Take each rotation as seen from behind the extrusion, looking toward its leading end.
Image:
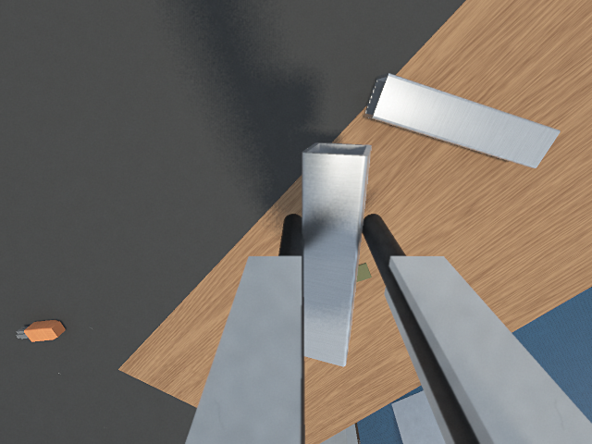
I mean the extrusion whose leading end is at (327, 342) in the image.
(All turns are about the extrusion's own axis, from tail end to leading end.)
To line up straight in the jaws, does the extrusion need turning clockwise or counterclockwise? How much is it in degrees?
counterclockwise, 17°
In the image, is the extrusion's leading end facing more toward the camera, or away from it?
away
